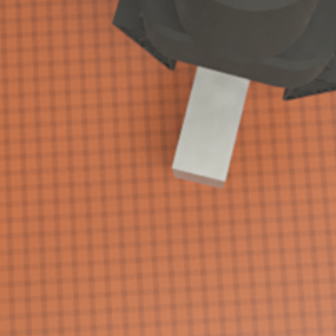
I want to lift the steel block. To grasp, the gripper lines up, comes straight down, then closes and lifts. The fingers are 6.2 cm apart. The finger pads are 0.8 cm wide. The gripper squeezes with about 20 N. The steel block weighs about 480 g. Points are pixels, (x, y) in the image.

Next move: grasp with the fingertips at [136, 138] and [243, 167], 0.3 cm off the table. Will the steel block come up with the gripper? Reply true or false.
true
